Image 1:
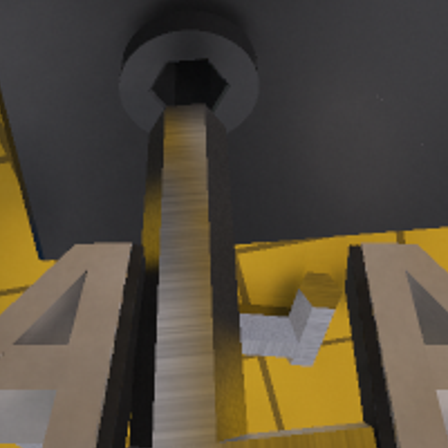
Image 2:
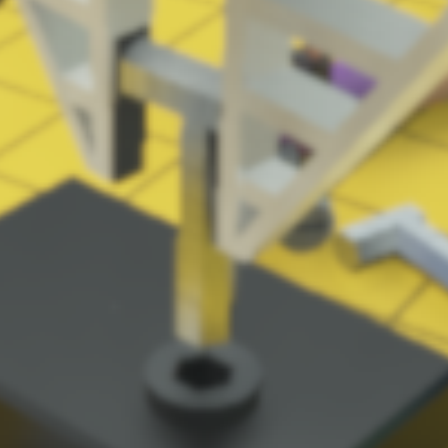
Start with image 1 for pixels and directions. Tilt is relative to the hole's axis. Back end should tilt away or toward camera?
toward
